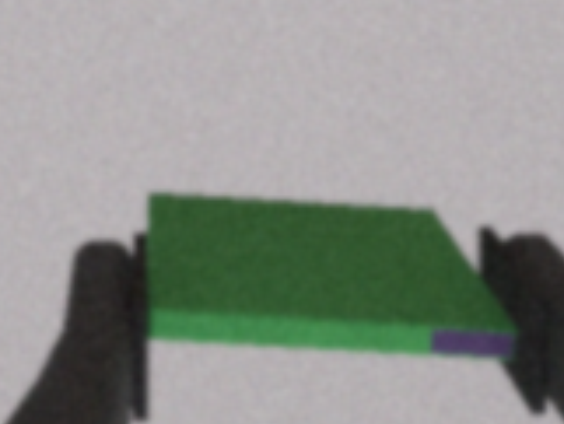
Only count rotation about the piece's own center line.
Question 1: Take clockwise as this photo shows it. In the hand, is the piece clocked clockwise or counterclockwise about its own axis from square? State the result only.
Clockwise
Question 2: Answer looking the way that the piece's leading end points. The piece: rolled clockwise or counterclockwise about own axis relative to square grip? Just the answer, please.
Clockwise
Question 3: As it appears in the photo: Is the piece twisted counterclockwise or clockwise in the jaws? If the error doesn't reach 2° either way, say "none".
Clockwise
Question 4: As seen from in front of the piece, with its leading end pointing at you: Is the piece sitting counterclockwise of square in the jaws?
Yes
